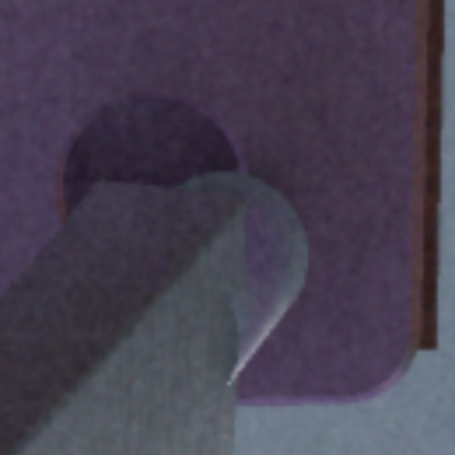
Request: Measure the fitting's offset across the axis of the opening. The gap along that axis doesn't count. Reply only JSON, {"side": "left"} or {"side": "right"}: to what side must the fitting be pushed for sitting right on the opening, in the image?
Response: {"side": "left"}
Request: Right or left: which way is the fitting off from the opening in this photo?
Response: It's off to the right.
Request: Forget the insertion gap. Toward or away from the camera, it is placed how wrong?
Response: Too far away from the camera
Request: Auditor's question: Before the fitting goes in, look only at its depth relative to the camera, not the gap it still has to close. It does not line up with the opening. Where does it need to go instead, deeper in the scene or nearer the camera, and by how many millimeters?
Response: Nearer the camera, 3 mm
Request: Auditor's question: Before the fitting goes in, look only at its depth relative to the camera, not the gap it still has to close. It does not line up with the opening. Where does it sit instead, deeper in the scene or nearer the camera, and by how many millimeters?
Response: Deeper in the scene, 3 mm
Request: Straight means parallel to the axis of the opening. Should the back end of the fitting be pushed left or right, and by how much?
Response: Right, 15°
